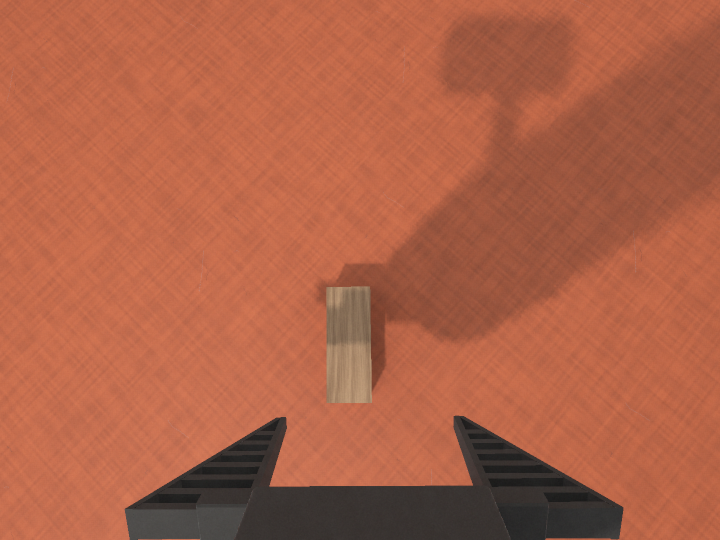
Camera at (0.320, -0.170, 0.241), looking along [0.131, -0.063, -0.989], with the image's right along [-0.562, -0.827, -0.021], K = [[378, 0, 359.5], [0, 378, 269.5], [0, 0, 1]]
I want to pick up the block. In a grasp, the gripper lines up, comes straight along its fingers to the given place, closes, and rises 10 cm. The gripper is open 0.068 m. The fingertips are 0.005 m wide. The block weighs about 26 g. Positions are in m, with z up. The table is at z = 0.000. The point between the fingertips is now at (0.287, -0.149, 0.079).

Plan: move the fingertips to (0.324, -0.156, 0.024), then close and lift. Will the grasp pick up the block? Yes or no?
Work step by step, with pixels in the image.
Open fingertips: (284, 334) and (404, 333)
Their height above the table: 0.024 m
Way in: clear.
The fingers overlap it by 0.005 m from their tips.
Width at the pads: 0.024 m
Once gripped, the pads press on it head-on.
Weight: about 26 g
Center of mass: (349, 342)
The pads can hold that.
Answer: Yes
